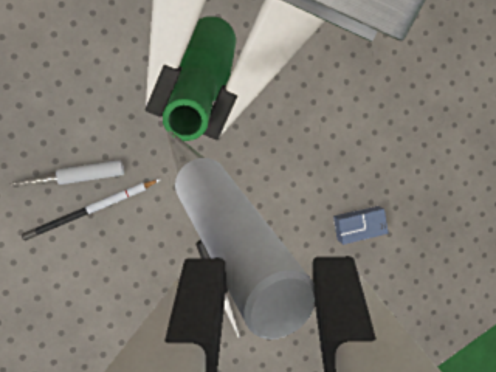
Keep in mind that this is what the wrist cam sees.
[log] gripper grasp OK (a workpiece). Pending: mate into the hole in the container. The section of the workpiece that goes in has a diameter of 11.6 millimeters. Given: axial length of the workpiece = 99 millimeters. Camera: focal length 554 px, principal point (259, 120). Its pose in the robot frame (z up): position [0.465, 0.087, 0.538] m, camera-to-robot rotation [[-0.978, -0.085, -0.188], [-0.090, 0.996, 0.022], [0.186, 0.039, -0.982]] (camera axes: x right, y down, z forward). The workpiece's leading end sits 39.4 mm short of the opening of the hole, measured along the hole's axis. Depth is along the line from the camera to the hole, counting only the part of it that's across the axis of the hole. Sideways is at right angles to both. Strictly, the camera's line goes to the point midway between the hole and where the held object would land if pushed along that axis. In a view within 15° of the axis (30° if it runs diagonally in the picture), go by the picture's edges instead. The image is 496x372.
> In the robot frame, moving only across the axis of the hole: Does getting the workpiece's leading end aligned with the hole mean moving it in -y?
No
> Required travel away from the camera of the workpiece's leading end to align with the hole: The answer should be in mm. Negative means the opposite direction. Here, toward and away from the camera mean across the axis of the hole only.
11.1
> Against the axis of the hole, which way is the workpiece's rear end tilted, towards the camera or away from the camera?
Towards
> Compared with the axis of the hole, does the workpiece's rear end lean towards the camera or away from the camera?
Towards
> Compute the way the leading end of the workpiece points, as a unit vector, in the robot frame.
[0.20, -0.24, -0.95]
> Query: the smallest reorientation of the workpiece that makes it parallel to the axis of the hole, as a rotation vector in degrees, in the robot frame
[-8, 19, -6]
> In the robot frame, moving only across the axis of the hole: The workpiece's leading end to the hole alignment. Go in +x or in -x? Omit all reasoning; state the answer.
-x
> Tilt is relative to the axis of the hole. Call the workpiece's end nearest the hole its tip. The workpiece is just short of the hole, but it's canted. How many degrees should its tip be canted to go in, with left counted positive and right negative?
-18°
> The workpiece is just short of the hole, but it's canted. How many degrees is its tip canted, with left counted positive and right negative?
+18°
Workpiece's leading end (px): (169, 134)
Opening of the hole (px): (185, 120)
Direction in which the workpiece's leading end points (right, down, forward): [-0.35, -0.29, 0.89]
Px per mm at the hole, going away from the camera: 2.2
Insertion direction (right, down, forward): [0.01, -0.39, 0.92]
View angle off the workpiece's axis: 22 degrees
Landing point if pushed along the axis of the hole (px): (184, 94)
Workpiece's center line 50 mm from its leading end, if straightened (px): (139, 214)
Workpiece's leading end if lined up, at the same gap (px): (170, 164)
